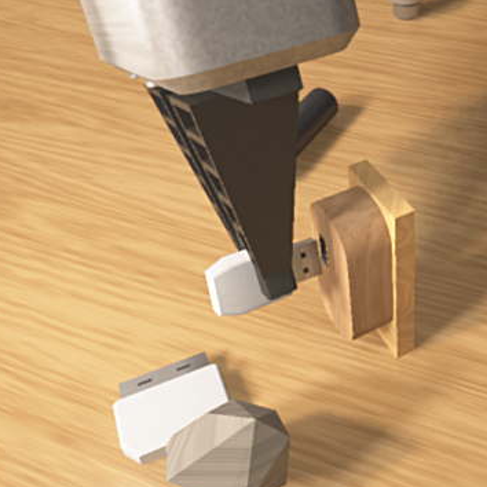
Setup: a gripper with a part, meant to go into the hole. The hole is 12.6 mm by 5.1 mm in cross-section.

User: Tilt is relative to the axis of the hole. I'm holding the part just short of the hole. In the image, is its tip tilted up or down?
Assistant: Down

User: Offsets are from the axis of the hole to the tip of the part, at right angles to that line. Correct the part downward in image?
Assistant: No

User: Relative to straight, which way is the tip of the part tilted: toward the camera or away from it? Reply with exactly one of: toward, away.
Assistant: away

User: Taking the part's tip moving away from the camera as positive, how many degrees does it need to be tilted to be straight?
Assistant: -8°

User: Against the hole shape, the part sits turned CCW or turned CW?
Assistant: CCW

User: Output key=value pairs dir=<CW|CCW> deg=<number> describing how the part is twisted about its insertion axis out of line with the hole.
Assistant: dir=CCW deg=23

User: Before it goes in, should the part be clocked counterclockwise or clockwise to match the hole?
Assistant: clockwise
